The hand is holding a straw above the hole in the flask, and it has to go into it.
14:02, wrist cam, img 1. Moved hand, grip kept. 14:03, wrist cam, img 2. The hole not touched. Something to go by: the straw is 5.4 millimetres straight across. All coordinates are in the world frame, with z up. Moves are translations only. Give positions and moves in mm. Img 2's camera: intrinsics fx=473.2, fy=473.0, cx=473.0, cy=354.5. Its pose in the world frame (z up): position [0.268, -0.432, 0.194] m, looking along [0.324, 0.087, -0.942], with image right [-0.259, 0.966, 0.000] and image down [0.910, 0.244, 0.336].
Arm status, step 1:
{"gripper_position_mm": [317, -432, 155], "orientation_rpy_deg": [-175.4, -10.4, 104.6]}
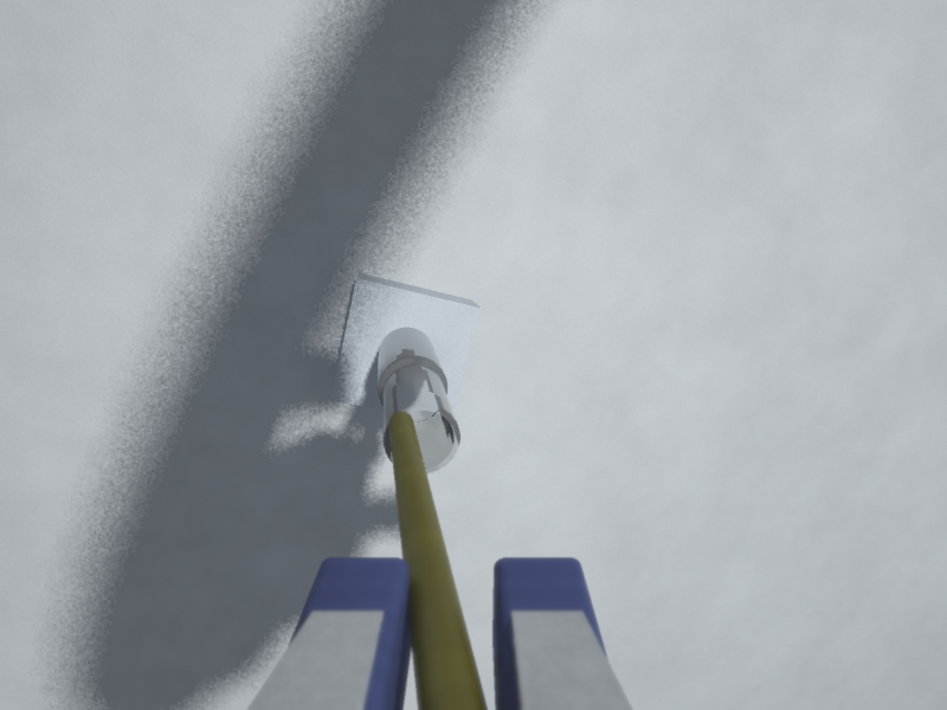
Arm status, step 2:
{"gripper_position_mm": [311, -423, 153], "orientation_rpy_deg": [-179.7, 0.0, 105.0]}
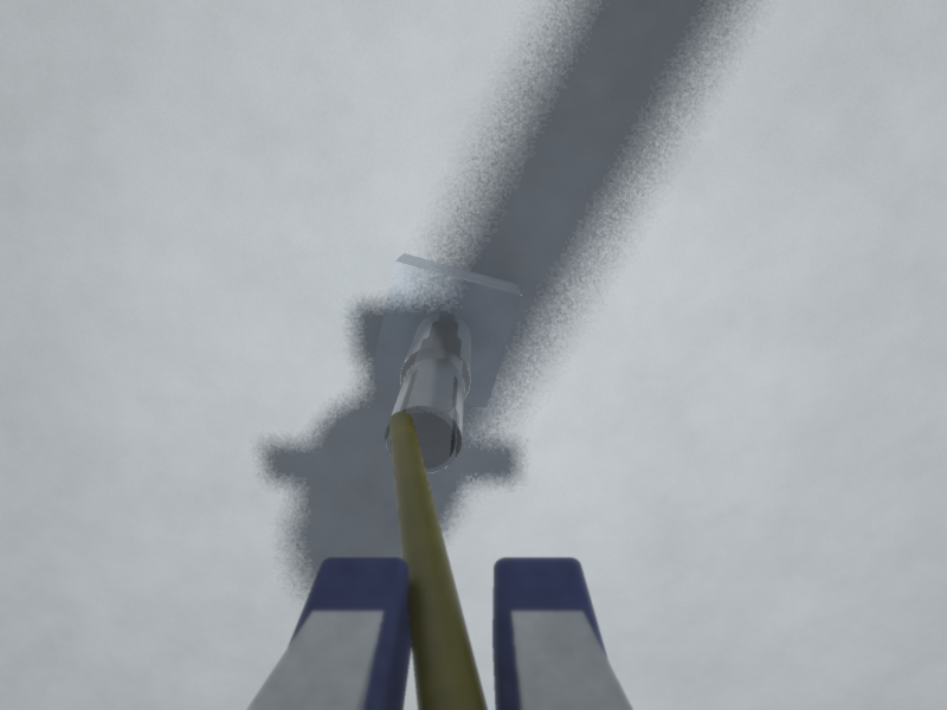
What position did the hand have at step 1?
[317, -432, 155]
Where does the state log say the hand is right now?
[311, -423, 153]
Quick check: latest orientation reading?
[-179.7, 0.0, 105.0]
